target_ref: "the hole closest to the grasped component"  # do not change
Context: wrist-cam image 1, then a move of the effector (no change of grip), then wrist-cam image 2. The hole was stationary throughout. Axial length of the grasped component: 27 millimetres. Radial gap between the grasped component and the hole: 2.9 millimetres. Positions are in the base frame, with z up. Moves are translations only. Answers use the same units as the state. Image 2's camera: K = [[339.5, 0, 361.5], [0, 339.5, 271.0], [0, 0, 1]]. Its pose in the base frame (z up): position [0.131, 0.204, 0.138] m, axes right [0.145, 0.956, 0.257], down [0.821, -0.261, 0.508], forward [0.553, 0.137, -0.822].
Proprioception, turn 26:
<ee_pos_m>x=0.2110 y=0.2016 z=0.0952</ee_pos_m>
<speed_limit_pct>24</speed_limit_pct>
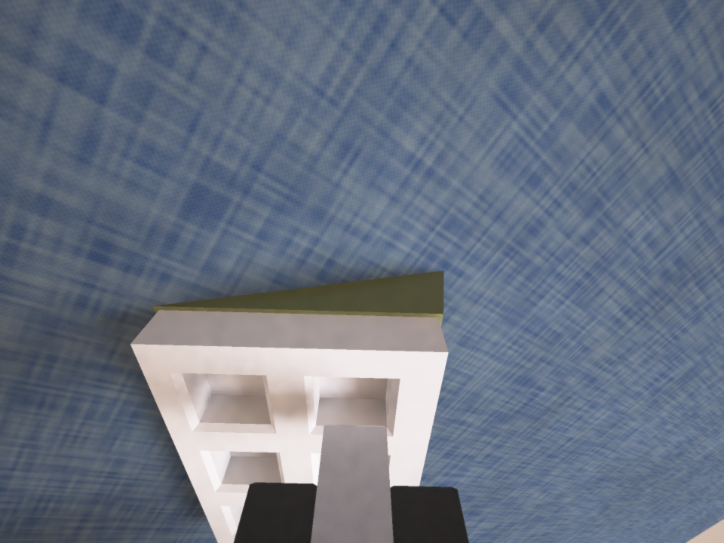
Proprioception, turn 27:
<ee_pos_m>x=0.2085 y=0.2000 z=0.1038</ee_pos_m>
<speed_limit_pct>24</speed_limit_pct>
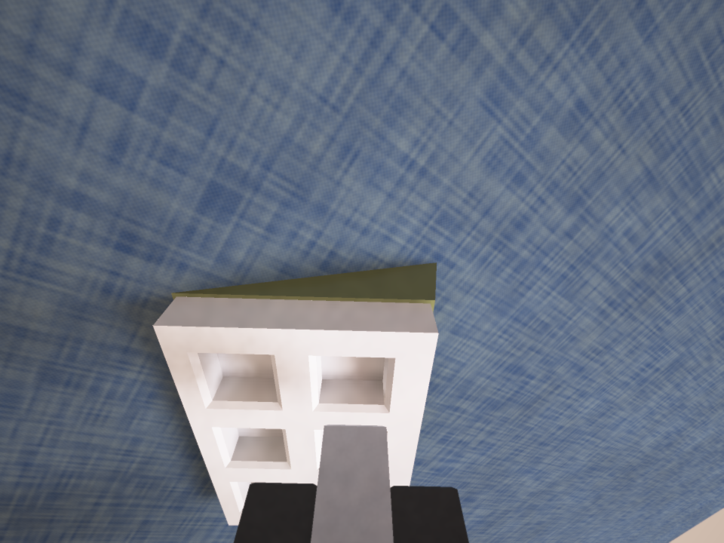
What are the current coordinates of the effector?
x=0.2085 y=0.2000 z=0.1038
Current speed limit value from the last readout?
24%
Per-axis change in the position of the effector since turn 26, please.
x=-0.0025 y=-0.0016 z=0.0086
